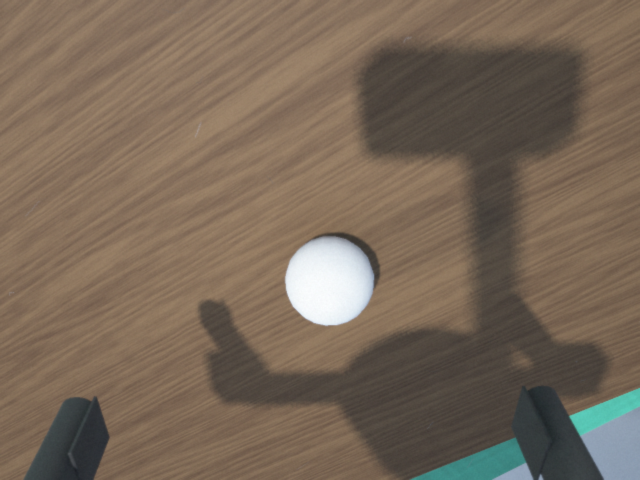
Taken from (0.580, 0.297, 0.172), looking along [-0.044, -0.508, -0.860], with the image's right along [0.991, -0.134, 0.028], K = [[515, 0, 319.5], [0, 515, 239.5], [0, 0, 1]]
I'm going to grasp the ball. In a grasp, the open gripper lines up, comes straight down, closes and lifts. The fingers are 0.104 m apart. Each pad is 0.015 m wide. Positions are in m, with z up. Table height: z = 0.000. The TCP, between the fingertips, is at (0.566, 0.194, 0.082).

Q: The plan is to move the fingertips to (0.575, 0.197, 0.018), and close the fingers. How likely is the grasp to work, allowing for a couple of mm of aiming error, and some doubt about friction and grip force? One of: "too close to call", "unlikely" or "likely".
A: likely

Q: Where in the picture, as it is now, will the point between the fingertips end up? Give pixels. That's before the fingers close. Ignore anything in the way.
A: (333, 260)

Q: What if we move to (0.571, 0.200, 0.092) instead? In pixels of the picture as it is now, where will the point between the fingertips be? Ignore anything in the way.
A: (327, 424)

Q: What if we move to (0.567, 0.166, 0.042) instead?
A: (324, 375)

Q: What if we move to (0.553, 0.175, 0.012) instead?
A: (281, 305)
